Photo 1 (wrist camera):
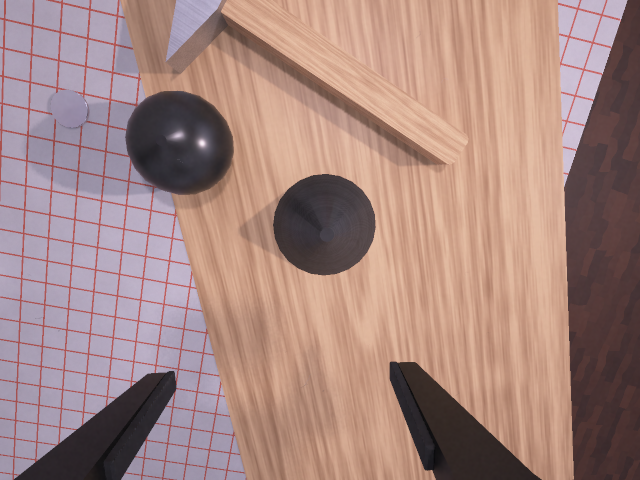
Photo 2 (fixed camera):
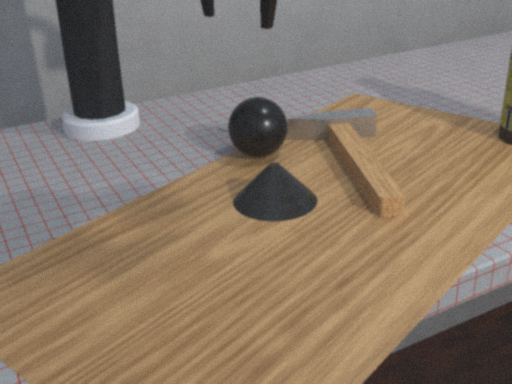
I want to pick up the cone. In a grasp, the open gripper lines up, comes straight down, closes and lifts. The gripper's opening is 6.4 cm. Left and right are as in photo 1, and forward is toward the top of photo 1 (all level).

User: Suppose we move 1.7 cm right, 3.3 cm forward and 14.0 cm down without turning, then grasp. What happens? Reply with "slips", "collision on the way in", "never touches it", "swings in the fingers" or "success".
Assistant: slips

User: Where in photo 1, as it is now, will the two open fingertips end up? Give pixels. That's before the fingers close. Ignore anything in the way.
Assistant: (275, 213) and (369, 210)

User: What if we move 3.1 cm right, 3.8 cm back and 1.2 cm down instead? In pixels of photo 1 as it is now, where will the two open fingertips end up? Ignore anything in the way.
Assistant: (285, 452) and (462, 444)

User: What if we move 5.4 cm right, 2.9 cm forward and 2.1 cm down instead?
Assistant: (348, 265) and (530, 258)

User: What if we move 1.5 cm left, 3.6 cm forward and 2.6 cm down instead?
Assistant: (152, 244) and (334, 238)

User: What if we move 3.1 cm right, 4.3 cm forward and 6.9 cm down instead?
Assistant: (289, 210) and (423, 205)

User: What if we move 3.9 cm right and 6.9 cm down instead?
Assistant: (307, 295) and (434, 290)

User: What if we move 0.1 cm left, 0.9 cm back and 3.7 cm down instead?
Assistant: (211, 344) and (366, 338)
